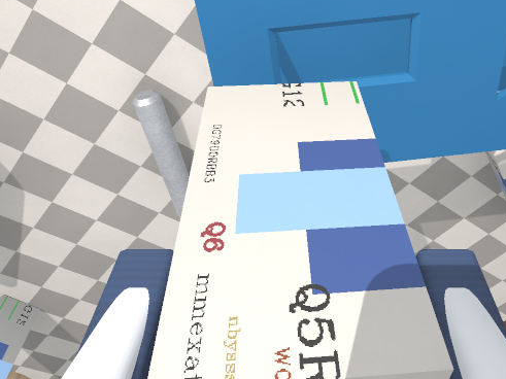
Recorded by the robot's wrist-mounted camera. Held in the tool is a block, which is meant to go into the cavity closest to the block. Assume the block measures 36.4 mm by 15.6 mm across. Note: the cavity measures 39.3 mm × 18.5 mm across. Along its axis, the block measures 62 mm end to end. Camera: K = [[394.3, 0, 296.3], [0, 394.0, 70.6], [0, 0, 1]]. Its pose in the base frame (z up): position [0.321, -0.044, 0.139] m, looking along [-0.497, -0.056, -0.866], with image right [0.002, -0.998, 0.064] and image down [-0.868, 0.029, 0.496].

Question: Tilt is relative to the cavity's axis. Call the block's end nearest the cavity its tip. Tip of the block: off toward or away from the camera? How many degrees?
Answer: Toward, 4°
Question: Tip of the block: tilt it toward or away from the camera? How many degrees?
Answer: Away, 4°
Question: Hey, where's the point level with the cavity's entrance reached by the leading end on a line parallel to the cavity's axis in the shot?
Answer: [281, 72]
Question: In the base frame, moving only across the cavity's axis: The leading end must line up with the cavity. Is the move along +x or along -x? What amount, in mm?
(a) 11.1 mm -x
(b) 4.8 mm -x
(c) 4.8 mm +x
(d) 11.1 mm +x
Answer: c
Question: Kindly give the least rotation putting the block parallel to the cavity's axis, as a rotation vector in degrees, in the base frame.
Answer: [0, 4, 0]
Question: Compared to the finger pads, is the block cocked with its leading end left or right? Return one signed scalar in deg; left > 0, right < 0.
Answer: 4
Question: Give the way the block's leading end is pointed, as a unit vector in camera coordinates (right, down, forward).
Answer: [-0.07, -0.55, 0.83]
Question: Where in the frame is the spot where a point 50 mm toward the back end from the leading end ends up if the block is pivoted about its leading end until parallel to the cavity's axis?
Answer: [294, 301]
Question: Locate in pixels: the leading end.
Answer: [283, 106]
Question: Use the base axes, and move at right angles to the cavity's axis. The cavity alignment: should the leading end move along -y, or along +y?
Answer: -y
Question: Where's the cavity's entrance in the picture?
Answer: [345, 56]
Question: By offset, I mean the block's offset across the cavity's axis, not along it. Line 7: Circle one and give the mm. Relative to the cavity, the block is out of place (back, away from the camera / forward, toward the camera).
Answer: Back, away from the camera, 0.9 mm
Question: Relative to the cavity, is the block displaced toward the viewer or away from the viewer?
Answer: Away from the viewer
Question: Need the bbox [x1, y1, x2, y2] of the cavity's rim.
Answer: [275, 20, 413, 89]
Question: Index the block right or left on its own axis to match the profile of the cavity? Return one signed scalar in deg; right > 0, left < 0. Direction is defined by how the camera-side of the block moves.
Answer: -5
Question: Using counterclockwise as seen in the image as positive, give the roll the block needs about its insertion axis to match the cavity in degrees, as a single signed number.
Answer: 5
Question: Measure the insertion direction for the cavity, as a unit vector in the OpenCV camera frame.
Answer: [-0.06, -0.50, 0.87]
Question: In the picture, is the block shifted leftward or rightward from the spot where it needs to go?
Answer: It's shifted leftward.
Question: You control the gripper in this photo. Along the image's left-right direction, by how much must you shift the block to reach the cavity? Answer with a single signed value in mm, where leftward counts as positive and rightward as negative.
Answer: -19.5 mm
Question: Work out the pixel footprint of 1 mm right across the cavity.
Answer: 3.4
